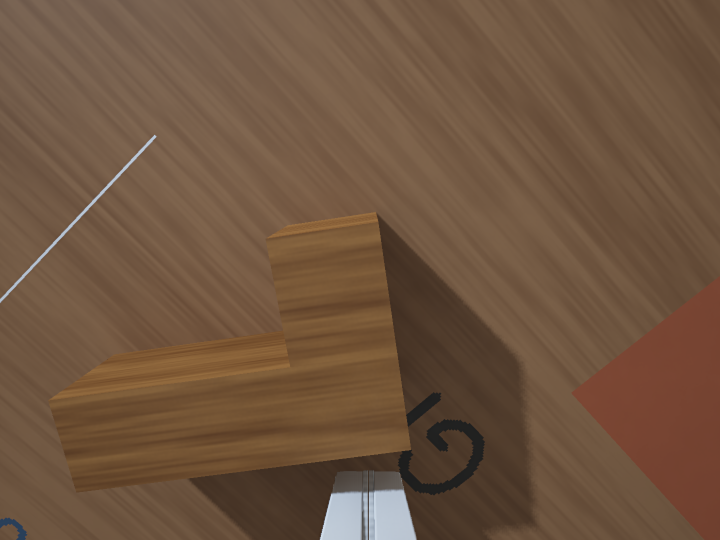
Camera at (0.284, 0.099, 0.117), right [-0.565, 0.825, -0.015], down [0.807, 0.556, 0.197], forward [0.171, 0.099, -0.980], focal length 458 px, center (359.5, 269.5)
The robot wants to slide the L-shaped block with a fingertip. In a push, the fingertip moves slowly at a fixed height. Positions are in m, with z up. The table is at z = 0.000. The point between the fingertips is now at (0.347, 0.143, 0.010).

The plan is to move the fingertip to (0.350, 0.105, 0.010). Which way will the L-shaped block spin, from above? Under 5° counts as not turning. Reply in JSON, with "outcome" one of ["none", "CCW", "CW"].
{"outcome": "CW"}

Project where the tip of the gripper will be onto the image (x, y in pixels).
(236, 409)

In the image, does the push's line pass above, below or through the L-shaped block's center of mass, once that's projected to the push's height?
Below it

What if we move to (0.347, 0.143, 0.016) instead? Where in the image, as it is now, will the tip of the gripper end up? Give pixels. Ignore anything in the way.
(365, 490)
